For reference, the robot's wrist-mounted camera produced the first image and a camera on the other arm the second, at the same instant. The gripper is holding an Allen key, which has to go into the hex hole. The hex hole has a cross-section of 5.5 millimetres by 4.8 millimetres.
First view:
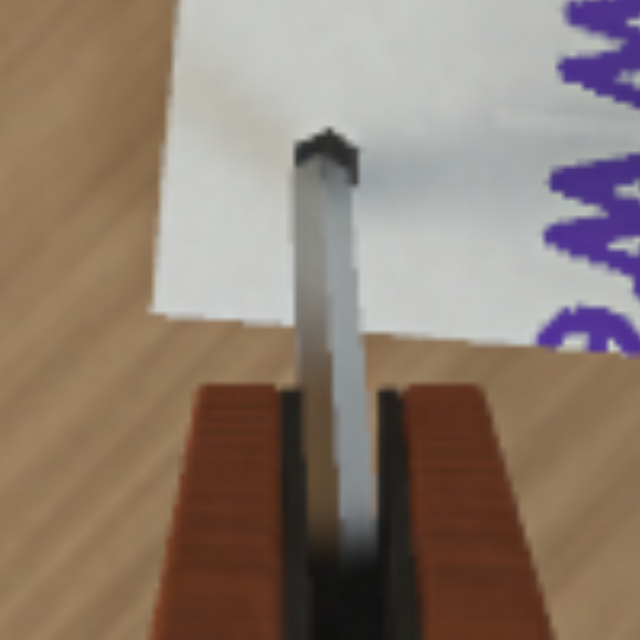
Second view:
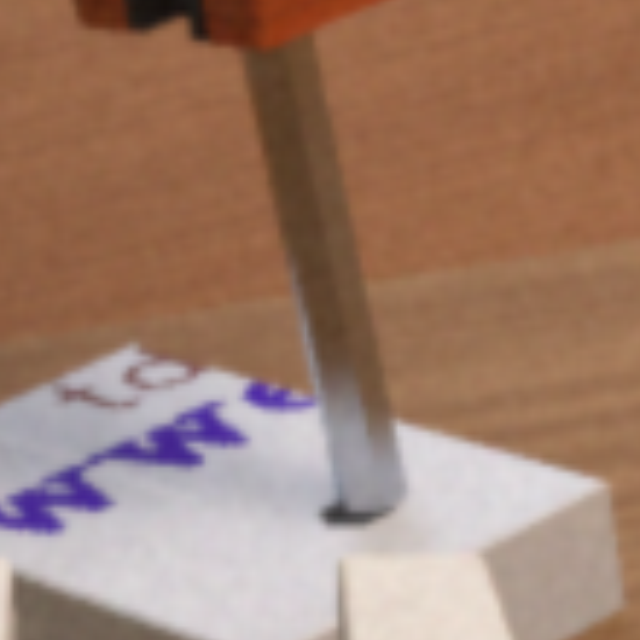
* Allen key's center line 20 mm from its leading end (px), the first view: (329, 360)
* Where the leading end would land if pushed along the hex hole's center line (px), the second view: (375, 504)
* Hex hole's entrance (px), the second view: (356, 511)
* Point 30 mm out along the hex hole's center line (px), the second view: (282, 83)
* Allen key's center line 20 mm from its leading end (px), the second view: (315, 226)
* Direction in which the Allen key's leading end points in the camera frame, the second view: [0.18, 0.87, 0.46]
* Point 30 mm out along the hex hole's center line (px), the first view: (340, 464)
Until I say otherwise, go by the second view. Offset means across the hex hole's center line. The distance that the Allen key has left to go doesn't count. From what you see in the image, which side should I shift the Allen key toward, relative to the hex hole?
The left
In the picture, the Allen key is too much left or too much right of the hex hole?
Too much right
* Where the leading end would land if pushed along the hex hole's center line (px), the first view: (319, 183)
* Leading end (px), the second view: (374, 501)
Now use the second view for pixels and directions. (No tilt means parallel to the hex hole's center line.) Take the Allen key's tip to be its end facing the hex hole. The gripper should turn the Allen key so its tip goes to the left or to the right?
So the tip goes to the left.
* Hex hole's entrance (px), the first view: (326, 165)
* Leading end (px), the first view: (319, 185)
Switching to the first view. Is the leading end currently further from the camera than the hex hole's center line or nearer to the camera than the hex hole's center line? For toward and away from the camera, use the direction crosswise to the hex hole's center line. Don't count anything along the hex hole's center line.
Further
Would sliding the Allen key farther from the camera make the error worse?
Yes
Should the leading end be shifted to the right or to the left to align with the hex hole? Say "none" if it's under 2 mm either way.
none
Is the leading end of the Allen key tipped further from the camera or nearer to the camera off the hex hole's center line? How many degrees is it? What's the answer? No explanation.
3° further
